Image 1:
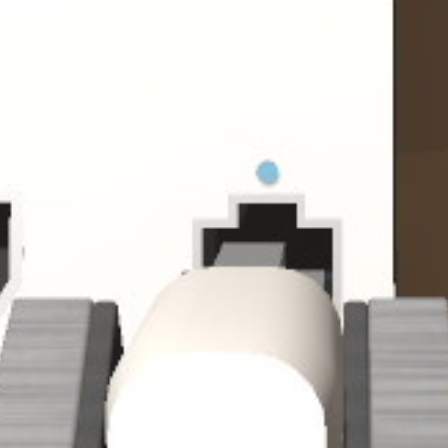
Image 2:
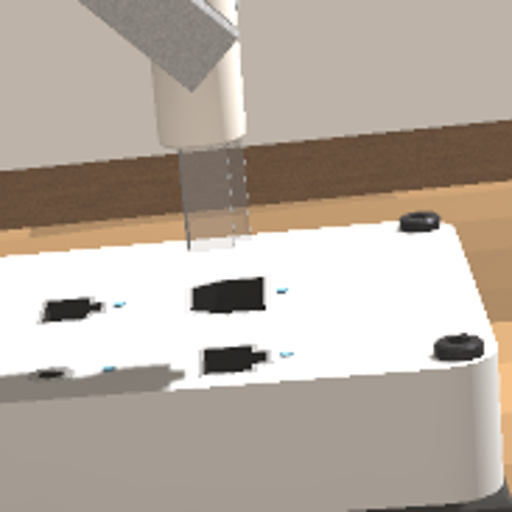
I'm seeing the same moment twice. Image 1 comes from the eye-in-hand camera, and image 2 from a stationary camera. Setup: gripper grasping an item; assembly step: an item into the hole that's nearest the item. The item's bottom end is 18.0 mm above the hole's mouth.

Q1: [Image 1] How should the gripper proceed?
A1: Shift the item 0.8 mm up in the image. Then slide it straight in.
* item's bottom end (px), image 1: (253, 311)
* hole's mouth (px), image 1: (266, 266)
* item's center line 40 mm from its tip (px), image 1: (220, 433)
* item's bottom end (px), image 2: (211, 240)
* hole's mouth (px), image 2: (227, 360)
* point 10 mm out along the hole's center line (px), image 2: (221, 293)
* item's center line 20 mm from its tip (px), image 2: (199, 101)
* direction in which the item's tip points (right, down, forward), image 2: [0.12, 0.93, 0.34]
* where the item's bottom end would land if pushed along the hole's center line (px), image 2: (222, 360)
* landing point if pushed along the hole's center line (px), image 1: (266, 275)
